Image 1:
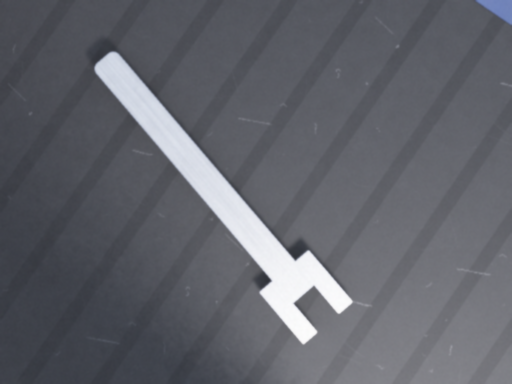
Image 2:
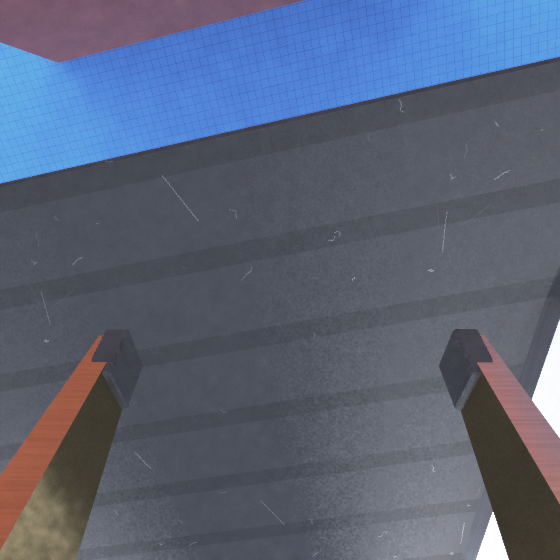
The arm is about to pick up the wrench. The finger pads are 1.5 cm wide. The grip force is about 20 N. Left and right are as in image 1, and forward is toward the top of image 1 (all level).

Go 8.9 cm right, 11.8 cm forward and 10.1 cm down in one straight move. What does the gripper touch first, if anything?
The table
